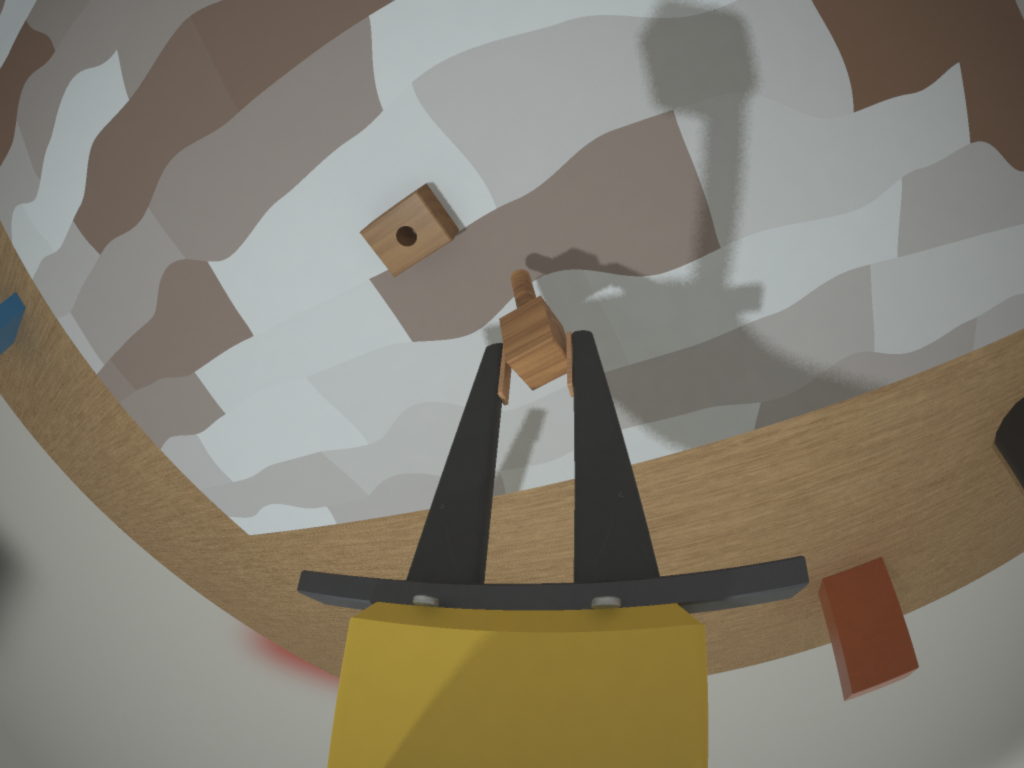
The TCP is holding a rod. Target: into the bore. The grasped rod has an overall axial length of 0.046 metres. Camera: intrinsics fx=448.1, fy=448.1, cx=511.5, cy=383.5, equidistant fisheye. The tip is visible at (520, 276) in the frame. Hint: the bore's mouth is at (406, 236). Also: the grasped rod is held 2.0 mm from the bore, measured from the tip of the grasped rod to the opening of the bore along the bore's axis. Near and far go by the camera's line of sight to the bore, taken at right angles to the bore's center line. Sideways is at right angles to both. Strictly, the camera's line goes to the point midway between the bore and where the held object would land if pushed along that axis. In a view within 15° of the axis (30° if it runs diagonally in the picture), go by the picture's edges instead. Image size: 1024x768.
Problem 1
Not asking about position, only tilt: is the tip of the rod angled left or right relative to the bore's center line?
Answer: Left
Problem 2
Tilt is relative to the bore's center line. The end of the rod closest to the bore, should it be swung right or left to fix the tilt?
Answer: It should be swung right.
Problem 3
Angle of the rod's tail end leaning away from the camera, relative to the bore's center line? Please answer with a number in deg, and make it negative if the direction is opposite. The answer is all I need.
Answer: +1
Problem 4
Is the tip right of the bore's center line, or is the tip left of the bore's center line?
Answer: Right
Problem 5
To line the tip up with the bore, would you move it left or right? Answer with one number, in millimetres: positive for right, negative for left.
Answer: -42
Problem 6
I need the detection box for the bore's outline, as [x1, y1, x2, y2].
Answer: [395, 225, 417, 246]
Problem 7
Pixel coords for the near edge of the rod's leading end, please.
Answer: (523, 270)
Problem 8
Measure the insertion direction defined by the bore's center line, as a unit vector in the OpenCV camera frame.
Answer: [0.09, -0.61, 0.79]
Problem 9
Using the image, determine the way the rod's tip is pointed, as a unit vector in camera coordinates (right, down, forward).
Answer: [-0.12, -0.71, 0.69]
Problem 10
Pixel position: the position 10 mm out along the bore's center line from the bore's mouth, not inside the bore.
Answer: (397, 246)
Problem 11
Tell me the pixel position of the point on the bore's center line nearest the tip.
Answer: (404, 238)
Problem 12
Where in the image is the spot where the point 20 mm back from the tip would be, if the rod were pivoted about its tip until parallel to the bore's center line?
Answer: (515, 302)
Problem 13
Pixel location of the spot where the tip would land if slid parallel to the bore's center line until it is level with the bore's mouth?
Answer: (520, 274)
